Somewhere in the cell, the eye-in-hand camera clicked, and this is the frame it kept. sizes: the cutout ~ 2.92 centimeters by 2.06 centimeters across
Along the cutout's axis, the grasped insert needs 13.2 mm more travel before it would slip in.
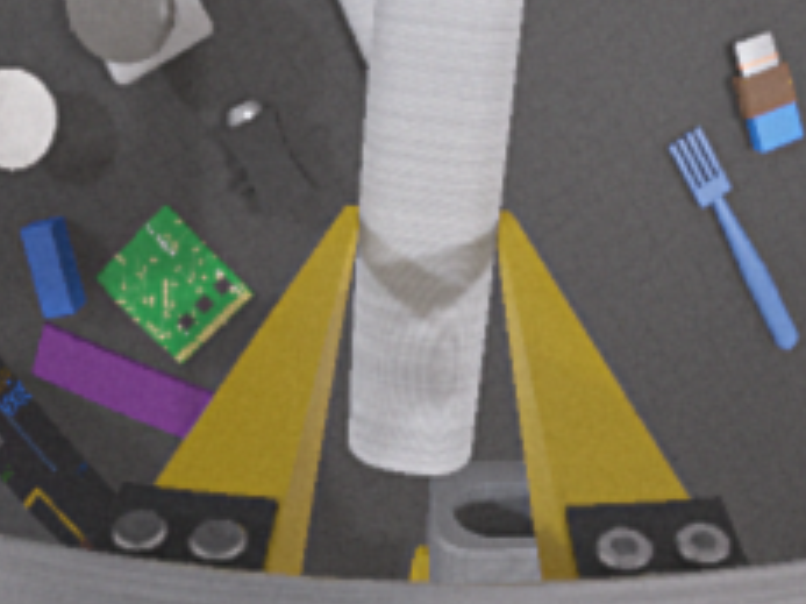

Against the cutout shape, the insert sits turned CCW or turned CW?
CW
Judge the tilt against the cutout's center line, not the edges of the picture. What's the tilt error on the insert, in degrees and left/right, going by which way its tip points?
2° left
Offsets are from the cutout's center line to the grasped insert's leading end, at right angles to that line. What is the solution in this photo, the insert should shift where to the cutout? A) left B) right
B
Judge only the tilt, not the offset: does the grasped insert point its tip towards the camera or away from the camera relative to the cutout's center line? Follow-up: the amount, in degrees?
2° towards
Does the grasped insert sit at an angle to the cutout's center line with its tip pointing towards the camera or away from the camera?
Towards
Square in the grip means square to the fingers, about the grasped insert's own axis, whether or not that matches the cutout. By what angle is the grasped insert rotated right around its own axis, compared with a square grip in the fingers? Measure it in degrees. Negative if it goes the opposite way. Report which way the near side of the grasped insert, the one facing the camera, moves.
-9
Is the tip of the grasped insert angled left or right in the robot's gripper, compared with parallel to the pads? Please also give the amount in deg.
3° left
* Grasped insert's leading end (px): (409, 449)
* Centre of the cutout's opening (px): (512, 508)
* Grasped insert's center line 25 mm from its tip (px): (416, 360)
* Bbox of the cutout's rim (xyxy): [452, 481, 571, 538]
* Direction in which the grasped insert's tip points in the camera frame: [-0.10, 0.96, 0.25]
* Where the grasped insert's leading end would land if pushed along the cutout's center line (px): (408, 490)
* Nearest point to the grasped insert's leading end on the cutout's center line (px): (517, 468)
